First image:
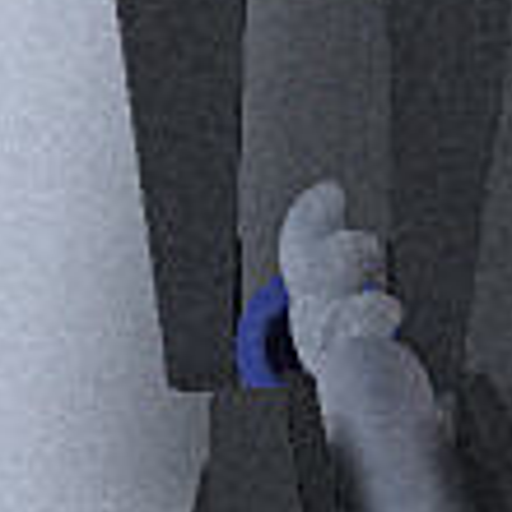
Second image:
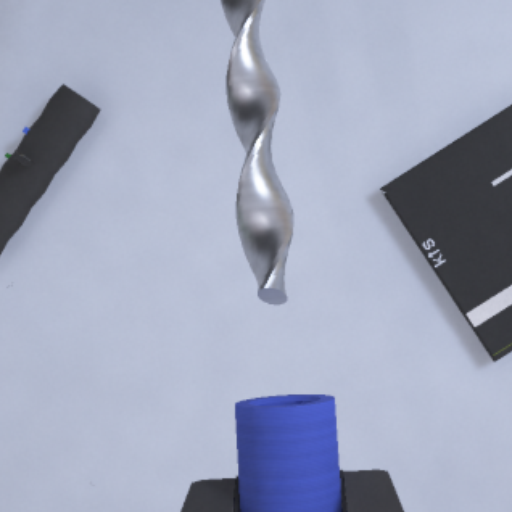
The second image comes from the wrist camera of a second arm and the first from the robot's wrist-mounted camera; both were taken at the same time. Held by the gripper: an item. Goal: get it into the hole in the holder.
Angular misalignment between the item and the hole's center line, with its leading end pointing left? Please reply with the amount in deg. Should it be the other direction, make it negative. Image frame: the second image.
-2

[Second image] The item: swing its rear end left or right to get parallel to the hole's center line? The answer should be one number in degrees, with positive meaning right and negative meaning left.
2

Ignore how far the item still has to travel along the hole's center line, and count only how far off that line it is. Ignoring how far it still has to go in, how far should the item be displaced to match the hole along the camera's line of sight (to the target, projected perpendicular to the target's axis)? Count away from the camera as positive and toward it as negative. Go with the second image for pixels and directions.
+10 mm

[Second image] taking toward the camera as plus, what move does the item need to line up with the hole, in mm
-10 mm

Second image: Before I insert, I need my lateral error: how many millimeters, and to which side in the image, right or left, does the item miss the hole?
1 mm, left

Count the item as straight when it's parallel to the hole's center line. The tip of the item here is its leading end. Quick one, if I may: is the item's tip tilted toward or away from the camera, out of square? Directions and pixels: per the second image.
Toward

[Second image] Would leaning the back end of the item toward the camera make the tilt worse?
No

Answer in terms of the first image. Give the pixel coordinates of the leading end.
(321, 225)

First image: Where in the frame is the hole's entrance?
(314, 346)

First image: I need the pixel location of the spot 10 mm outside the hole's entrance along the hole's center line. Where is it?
(315, 342)

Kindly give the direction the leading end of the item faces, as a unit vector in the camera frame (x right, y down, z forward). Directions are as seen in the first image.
[0.00, -0.14, 0.99]

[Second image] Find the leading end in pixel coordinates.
(272, 296)

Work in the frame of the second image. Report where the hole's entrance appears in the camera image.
(284, 400)

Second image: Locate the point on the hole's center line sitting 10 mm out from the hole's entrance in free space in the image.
(280, 336)

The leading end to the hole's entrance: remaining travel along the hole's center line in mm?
16 mm

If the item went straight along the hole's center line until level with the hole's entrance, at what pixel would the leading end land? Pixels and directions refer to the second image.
(279, 409)

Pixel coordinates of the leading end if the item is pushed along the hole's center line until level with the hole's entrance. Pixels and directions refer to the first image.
(319, 240)

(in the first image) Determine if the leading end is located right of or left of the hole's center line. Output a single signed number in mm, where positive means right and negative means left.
1
